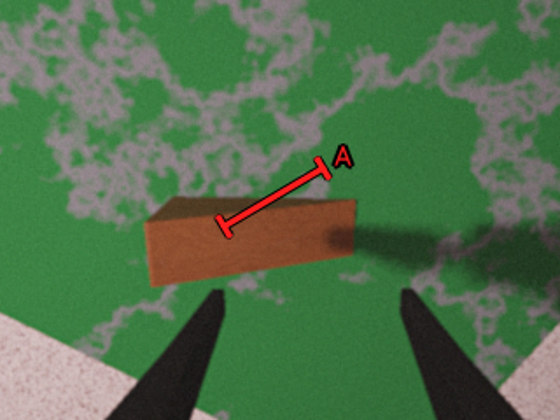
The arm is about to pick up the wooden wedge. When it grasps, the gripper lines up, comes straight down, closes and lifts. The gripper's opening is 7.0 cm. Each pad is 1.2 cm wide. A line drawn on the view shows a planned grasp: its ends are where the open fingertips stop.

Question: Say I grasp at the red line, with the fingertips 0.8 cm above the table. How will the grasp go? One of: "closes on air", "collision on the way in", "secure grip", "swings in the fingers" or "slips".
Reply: collision on the way in
